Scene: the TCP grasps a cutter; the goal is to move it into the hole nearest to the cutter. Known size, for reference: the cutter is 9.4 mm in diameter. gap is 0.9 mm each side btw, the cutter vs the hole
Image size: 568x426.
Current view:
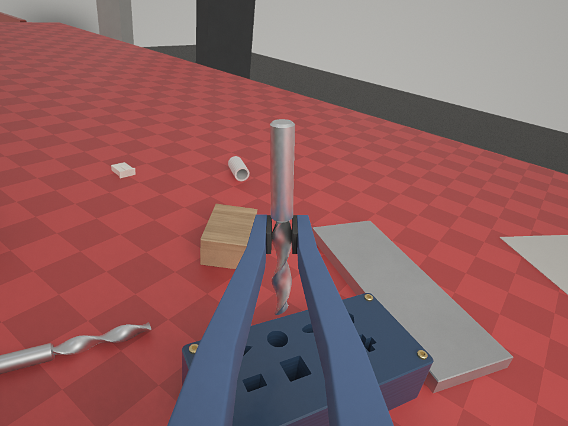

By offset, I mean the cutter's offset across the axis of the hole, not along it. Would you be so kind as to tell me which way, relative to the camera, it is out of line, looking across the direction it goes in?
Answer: Toward the camera

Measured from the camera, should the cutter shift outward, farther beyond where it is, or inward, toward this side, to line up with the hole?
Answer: Outward

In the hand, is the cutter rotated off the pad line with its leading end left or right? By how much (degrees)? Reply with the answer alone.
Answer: 0 degrees

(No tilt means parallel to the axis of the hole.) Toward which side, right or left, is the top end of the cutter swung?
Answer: left

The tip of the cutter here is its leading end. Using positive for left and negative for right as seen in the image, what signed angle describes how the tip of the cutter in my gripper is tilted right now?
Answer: -7°

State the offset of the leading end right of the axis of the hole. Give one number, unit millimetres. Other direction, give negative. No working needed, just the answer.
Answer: -0.4

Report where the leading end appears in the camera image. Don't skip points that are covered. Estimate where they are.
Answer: [281, 309]

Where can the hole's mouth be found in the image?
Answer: [277, 338]

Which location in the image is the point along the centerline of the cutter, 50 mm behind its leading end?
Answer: [281, 218]

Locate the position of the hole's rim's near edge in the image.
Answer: [276, 347]

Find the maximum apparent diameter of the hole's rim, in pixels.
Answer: 21 px

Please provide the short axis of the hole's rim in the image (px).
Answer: 16 px

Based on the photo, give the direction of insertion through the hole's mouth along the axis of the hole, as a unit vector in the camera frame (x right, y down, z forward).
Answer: [-0.12, 0.86, 0.50]

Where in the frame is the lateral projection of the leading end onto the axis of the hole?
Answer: [283, 301]

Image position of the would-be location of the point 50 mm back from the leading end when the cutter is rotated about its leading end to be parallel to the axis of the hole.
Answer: [295, 221]

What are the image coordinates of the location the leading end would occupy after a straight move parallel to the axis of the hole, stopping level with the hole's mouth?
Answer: [275, 346]
